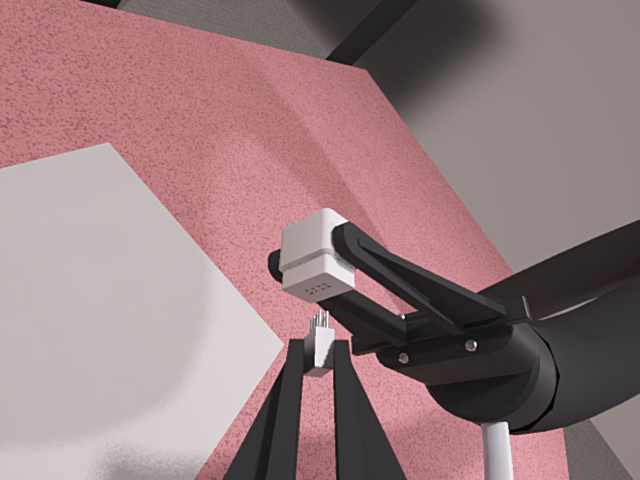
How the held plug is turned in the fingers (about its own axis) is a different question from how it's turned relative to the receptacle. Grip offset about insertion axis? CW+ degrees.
+20°

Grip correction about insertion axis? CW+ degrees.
-20°

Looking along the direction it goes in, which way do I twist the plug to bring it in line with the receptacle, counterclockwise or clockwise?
Twist it 28° clockwise.

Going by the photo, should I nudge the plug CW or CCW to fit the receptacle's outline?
Nudge it 28° CW.

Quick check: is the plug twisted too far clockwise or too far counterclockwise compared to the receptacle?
counterclockwise

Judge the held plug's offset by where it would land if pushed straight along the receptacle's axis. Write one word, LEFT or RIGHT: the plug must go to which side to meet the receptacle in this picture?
LEFT

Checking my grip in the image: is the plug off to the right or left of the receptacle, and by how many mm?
Right, 0.7 mm

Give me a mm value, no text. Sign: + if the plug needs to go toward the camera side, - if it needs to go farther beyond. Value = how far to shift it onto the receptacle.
2.7
